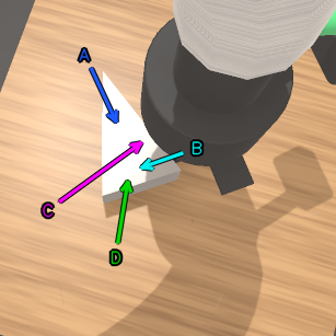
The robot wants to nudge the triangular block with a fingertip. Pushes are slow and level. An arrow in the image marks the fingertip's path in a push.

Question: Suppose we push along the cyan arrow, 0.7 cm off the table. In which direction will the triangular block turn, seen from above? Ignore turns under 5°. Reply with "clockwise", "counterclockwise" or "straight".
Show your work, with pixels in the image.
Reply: The push goes from [182, 153] to [142, 167].
In the image, it goes mostly left.
The center of mass is at [128, 150]. Projected to the push's height, it's at [127, 154].
The push's line passes below the center of mass.
Pushing left, below the center of mass, turns it clockwise.
Answer: clockwise
